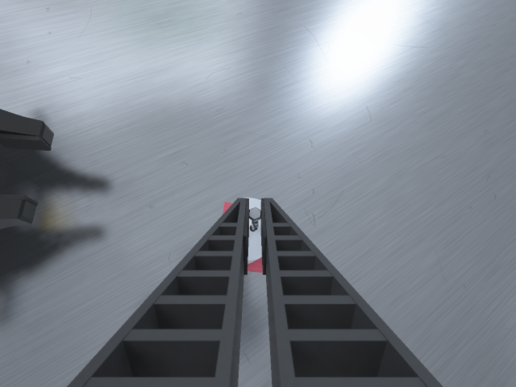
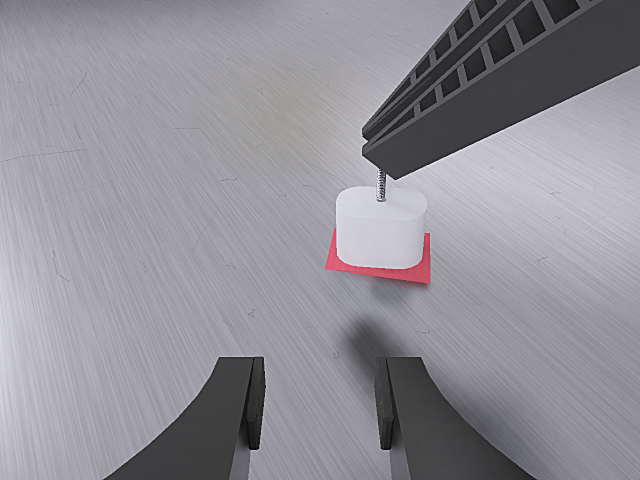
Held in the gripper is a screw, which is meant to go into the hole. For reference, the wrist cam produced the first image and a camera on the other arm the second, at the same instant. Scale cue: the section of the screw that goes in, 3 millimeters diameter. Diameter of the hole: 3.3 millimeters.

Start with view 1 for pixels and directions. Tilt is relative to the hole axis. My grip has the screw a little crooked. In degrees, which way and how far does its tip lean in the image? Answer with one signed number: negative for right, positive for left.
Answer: -11°
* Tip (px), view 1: (254, 227)
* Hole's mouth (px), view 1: (252, 228)
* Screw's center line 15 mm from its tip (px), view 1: (254, 218)
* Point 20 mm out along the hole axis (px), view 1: (262, 216)
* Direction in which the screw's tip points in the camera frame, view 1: [0.00, 0.36, 0.93]
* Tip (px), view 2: (380, 197)
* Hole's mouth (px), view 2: (381, 199)
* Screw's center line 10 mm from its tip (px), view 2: (381, 173)
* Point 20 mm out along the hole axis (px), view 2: (383, 144)
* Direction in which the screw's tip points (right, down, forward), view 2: [0.04, 0.69, 0.73]
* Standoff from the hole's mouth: 0 mm
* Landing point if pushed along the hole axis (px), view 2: (380, 198)
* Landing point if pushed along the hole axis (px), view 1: (254, 227)
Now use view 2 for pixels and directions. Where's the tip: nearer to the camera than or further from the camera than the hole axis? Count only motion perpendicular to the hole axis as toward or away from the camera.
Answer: Further
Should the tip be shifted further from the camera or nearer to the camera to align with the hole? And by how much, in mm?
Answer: 1 mm nearer
